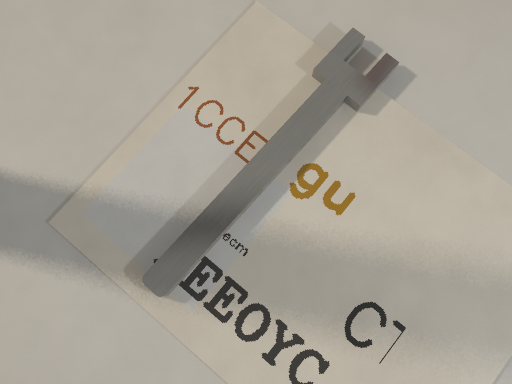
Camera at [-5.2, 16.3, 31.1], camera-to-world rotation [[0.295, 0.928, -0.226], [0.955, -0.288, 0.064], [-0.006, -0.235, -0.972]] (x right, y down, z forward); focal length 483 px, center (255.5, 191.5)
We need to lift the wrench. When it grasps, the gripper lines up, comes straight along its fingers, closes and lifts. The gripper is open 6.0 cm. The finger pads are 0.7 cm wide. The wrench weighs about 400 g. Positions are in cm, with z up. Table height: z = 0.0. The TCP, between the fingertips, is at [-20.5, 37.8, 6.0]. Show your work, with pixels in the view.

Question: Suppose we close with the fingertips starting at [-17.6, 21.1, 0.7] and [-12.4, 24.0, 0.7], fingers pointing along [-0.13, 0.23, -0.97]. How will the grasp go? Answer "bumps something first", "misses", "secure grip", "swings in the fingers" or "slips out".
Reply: Open fingertips: [271, 106] and [338, 164]
Their height above the table: 0.7 cm
Way in: clear.
The fingers overlap it by 0.5 cm from their tips.
Width at the pads: 1.8 cm
Once gripped, the pads press on it head-on.
Weight: about 400 g
Center of mass: [279, 151]
The pads can hold that.
Answer: secure grip
